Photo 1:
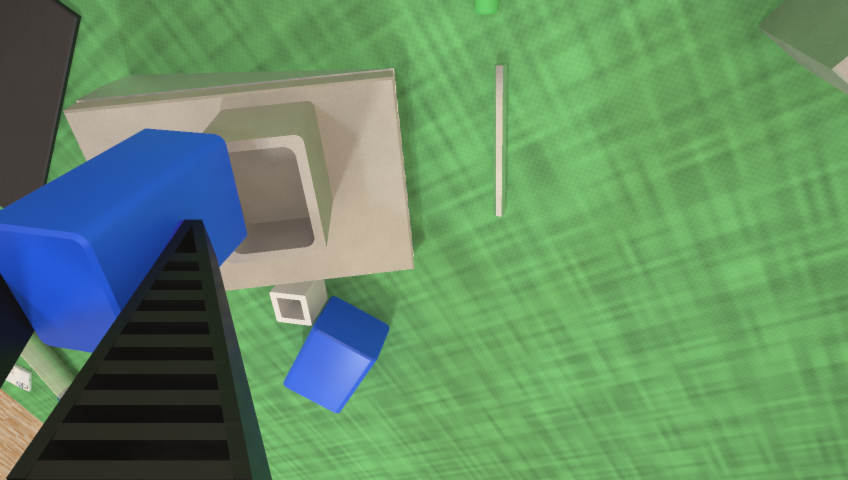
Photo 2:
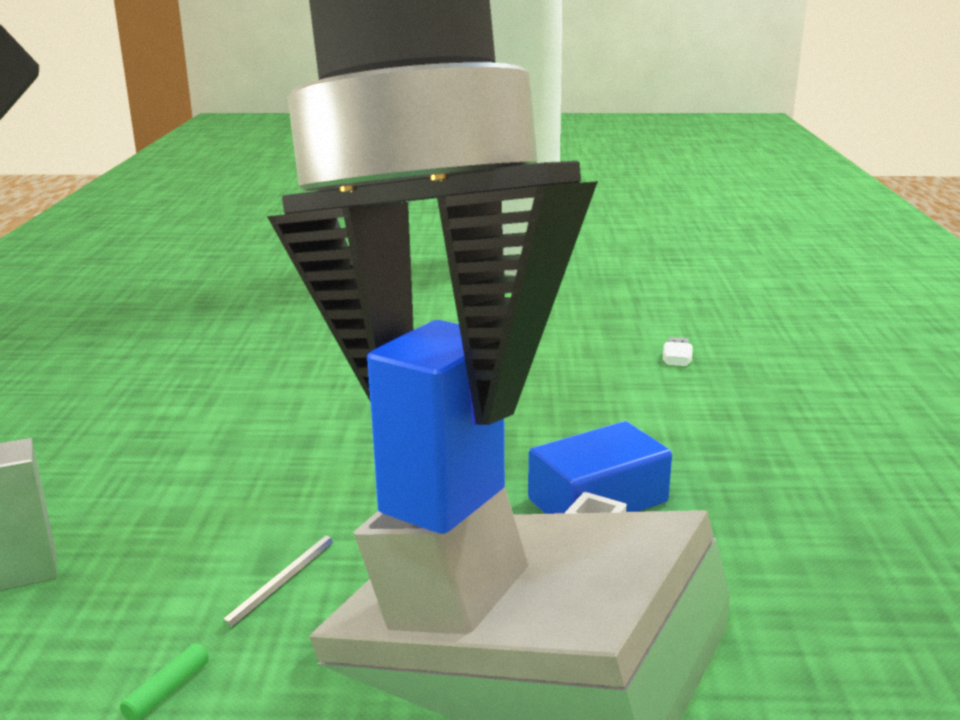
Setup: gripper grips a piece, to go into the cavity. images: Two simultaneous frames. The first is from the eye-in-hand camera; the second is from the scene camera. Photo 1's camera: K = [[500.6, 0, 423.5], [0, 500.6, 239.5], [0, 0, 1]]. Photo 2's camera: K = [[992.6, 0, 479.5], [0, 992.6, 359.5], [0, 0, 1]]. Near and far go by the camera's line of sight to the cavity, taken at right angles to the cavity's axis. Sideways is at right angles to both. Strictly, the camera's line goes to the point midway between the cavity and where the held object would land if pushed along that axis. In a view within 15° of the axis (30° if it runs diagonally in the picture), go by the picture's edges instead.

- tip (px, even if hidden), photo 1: (198, 185)
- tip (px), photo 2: (442, 499)
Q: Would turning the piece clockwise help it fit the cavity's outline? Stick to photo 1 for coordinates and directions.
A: No.
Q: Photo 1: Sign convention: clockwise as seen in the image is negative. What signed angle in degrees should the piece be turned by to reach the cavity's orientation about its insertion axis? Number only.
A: 5
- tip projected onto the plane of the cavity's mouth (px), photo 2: (448, 517)
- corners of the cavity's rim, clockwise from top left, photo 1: (200, 155), (293, 145), (316, 245), (233, 255)
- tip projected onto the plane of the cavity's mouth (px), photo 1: (203, 176)
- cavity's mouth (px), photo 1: (262, 203)
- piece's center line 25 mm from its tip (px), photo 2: (439, 428)
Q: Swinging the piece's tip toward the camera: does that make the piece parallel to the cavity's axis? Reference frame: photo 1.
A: no
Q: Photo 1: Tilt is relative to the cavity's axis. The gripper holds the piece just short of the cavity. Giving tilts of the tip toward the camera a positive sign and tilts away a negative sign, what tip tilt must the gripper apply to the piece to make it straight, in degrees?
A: -12°
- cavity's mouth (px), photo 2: (428, 501)
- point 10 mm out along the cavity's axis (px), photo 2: (419, 474)
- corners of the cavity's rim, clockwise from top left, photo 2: (364, 529), (423, 478), (490, 475), (433, 528)
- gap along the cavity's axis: 6 mm
